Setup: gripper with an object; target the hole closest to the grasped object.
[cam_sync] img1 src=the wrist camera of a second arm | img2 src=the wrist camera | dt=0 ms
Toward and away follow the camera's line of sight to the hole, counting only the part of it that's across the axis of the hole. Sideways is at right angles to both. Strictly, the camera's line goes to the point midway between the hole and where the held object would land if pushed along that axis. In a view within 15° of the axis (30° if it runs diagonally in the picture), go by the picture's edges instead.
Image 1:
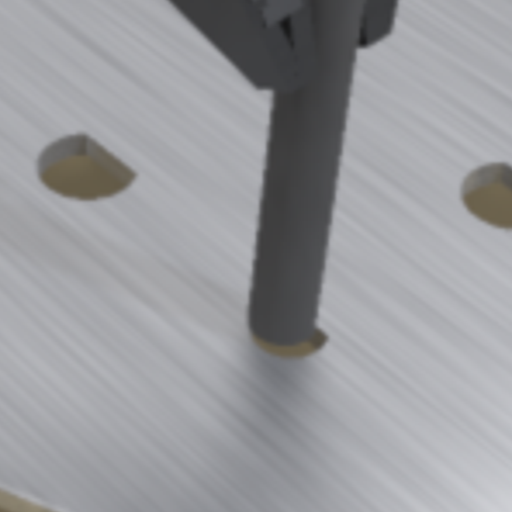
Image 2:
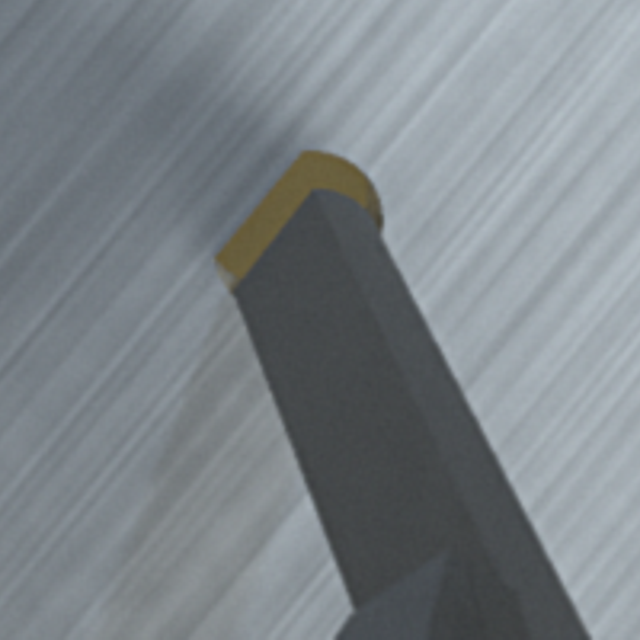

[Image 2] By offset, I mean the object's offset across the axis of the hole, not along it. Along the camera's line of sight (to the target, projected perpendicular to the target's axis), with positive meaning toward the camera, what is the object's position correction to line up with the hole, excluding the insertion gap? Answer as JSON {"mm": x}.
{"mm": 0.9}

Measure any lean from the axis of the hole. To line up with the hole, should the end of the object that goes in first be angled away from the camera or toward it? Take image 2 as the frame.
toward

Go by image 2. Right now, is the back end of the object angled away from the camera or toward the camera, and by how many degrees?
Toward the camera, 2 degrees

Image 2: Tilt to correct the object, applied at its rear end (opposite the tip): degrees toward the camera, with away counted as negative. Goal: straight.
-2°
